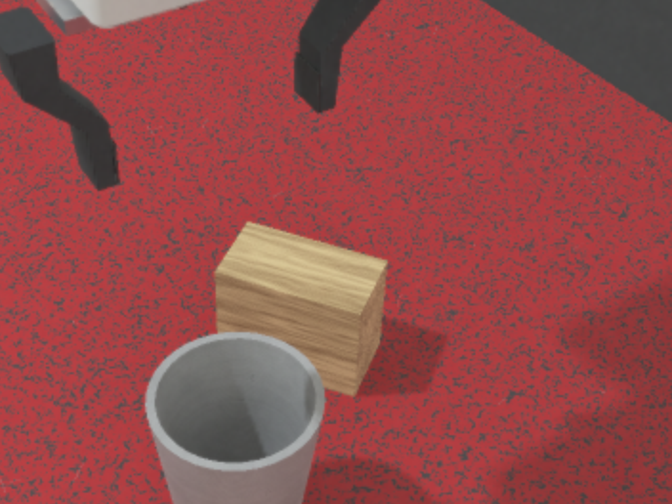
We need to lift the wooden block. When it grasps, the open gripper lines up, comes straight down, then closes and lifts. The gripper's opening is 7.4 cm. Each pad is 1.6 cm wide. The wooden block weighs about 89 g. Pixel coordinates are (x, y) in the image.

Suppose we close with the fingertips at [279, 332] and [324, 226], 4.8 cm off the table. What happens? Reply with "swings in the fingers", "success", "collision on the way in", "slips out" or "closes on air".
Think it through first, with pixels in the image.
Way in: clear.
The fingers overlap it by 0.8 cm from their tips.
Width at the pads: 3.8 cm
Once gripped, the pads press on it head-on.
Weight: about 89 g
Center of mass: [300, 308], 0.1 cm horizontally from the middle of where it's gripped
The pads can hold that.
Answer: success
